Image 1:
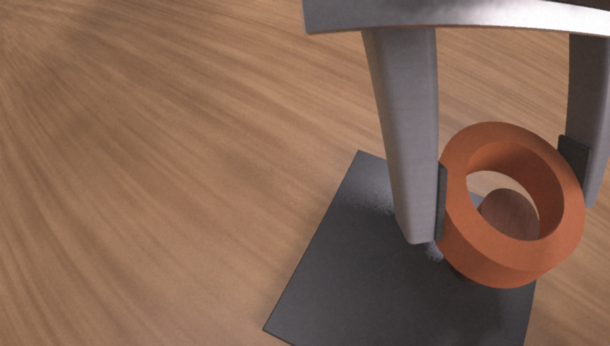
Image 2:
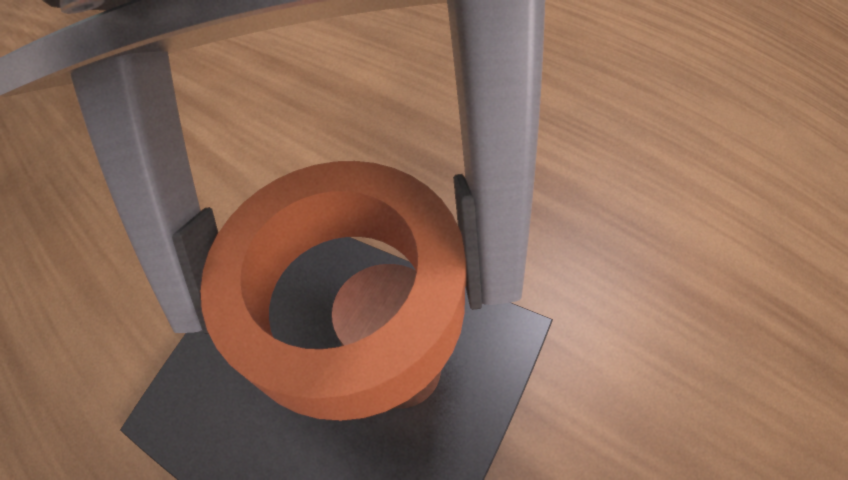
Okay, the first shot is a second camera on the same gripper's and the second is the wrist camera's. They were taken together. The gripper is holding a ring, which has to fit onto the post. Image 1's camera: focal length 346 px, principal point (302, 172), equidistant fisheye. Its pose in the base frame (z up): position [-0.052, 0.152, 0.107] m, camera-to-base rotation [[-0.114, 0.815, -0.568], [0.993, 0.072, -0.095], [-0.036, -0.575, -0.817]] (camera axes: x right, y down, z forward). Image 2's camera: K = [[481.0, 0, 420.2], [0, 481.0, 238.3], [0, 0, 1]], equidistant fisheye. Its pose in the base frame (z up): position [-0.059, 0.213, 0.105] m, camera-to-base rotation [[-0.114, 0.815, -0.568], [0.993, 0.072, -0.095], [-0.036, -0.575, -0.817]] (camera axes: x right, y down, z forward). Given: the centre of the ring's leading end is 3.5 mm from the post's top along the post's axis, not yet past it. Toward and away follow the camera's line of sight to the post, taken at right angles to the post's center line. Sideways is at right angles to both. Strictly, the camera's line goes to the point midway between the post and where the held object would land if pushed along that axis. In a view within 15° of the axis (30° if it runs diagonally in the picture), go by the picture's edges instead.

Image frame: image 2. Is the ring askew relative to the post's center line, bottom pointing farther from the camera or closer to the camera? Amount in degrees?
0°
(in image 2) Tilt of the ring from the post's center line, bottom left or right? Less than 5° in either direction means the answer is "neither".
neither
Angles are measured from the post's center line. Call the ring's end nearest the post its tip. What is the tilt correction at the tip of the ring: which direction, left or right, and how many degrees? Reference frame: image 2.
Left, 2°
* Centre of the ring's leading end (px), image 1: (496, 213)
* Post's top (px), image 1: (511, 217)
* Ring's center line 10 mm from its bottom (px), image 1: (513, 193)
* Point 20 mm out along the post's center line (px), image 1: (548, 174)
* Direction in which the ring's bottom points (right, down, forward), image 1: [0.07, 0.56, 0.83]
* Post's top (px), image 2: (386, 310)
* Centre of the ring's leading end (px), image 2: (344, 302)
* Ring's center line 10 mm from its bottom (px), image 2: (330, 272)
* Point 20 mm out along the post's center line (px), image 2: (371, 242)
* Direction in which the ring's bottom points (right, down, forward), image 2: [0.07, 0.56, 0.83]
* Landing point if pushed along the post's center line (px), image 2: (347, 312)
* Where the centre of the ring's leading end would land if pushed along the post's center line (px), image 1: (491, 220)
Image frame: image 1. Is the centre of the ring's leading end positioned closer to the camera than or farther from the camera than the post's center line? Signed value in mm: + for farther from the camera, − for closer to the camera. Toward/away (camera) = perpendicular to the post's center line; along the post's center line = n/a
-5
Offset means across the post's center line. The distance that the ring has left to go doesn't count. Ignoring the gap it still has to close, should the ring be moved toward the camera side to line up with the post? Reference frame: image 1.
No
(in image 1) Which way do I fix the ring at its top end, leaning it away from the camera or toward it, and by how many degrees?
Away from the camera, 2°
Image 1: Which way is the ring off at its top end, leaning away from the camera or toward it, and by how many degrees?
Toward the camera, 2°
